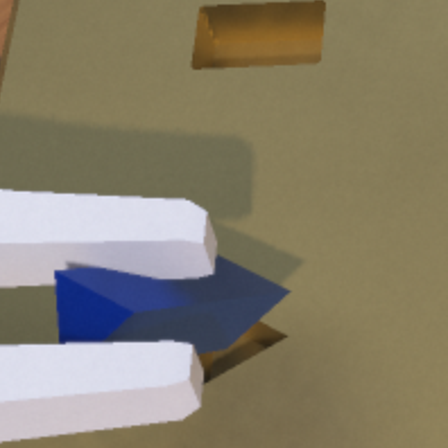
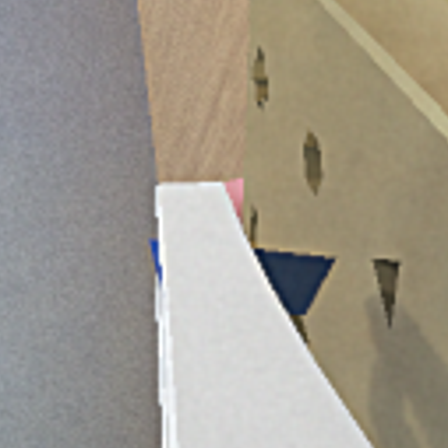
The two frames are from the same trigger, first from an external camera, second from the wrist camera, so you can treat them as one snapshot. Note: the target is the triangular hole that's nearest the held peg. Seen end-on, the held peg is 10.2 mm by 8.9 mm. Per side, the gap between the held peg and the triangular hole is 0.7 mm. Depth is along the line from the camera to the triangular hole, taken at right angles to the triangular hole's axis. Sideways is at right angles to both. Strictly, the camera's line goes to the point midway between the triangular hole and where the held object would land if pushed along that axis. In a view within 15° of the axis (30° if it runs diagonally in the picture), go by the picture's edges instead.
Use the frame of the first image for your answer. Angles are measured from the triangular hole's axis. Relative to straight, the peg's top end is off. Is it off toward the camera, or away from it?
toward

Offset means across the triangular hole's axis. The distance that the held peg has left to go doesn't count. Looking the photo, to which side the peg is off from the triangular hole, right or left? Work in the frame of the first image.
Right

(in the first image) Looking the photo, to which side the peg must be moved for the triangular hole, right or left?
Left

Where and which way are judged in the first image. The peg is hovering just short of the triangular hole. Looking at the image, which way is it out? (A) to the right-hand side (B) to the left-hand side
A

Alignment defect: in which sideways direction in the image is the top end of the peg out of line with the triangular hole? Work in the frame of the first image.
Left
